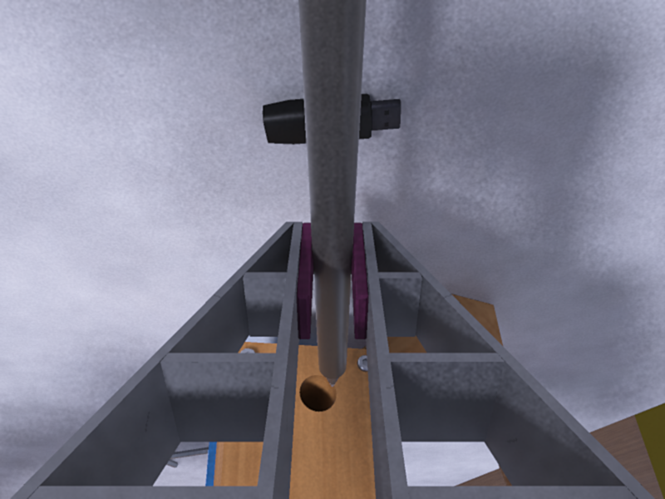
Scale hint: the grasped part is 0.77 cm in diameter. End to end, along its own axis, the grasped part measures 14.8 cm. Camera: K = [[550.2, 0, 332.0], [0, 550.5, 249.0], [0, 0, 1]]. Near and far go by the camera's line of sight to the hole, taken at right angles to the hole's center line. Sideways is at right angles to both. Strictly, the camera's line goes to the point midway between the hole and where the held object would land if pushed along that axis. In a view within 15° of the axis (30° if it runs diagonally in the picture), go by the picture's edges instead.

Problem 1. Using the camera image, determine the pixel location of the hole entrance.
(318, 393)

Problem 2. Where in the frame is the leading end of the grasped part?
(332, 385)

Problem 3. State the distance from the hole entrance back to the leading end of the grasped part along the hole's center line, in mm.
9.9 mm

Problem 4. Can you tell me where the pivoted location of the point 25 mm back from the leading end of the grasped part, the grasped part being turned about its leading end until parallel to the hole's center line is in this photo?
(353, 351)

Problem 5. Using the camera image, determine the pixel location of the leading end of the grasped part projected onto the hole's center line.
(324, 381)

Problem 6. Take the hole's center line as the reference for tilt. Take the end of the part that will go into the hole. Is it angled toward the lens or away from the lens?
Away from the lens

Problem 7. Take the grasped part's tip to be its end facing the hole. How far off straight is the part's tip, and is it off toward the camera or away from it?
7°, away from the camera

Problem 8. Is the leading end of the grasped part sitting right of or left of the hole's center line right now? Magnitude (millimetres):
Right, 2.6 mm

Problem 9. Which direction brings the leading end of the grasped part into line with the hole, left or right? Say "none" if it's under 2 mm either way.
Left

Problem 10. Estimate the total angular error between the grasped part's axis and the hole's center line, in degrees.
13°
